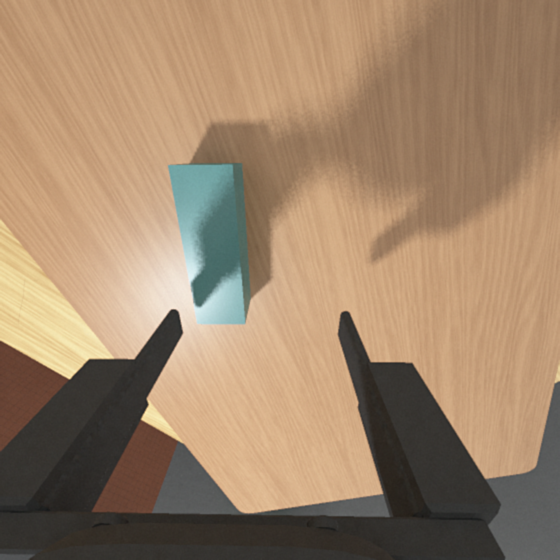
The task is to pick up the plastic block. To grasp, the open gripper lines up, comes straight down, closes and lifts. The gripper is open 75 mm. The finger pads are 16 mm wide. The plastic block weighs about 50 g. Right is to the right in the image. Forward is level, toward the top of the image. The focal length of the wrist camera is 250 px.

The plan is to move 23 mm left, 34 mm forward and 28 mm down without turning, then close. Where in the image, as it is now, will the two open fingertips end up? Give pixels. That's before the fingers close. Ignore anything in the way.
(146, 235) and (290, 236)

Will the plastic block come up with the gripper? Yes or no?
Yes
